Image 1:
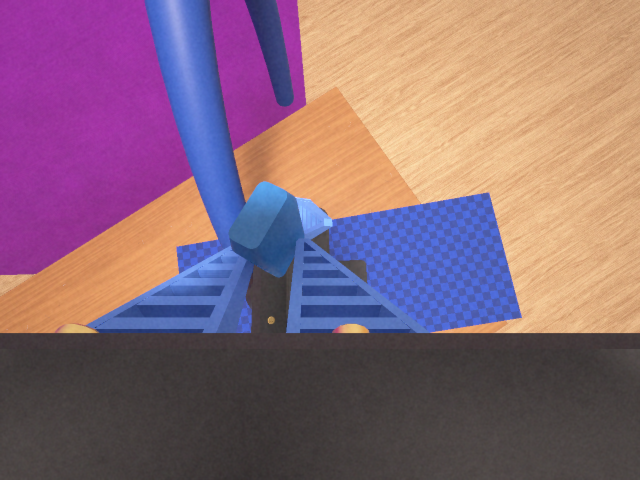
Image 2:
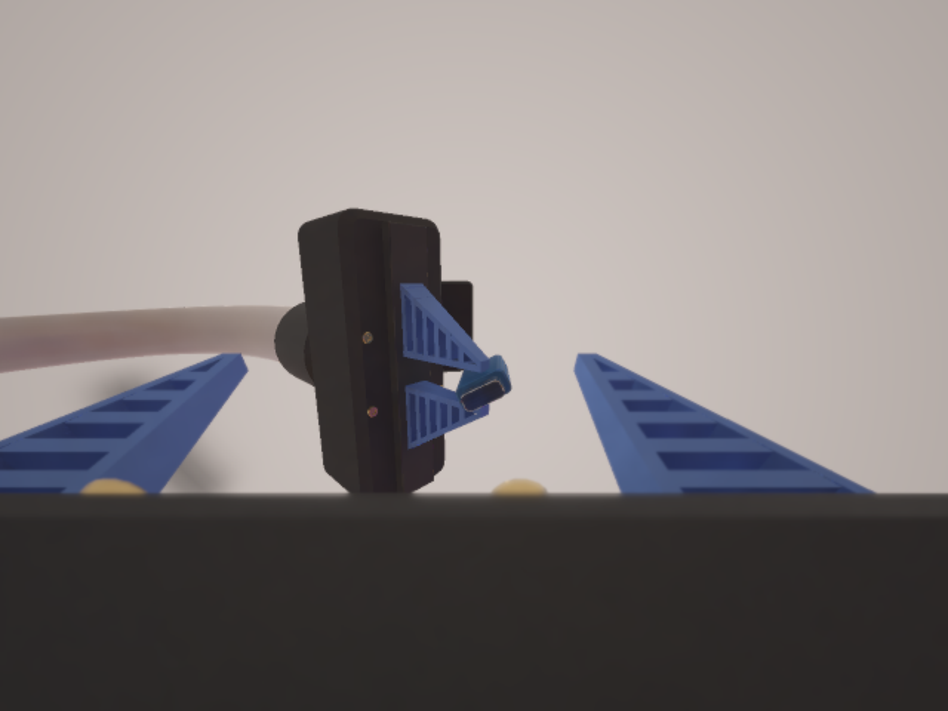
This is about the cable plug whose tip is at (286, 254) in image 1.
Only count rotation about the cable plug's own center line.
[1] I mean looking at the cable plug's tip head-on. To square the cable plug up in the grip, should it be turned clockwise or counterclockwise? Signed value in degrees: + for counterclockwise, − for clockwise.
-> -27
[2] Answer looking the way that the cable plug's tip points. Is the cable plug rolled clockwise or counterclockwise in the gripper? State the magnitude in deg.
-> 27 deg clockwise
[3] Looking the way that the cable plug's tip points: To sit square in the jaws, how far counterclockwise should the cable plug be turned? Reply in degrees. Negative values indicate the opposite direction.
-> 27
